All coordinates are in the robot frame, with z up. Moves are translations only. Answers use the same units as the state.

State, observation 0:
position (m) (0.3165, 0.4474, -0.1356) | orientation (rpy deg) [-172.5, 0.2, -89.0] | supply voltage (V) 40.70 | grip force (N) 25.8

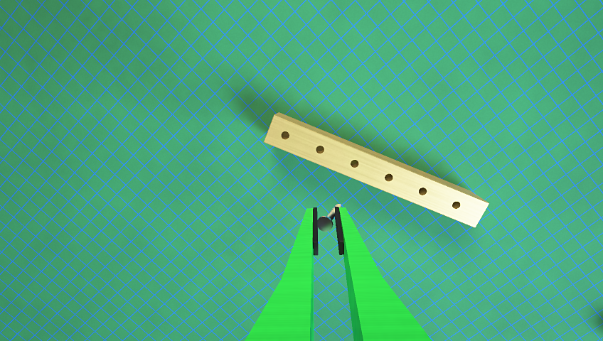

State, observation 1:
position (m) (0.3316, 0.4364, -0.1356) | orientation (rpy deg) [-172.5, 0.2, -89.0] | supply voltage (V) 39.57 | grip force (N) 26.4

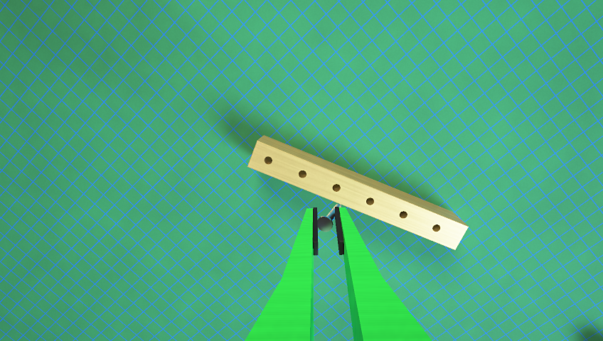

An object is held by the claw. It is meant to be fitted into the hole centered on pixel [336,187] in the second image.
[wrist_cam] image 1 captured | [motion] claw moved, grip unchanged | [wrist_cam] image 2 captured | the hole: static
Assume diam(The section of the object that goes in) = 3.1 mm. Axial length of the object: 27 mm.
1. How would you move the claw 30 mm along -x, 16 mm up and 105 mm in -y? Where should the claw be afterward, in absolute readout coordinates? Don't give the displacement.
(0.3016, 0.3314, -0.1196)
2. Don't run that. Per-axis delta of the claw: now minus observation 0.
(0.0151, -0.0110, 0.0000)
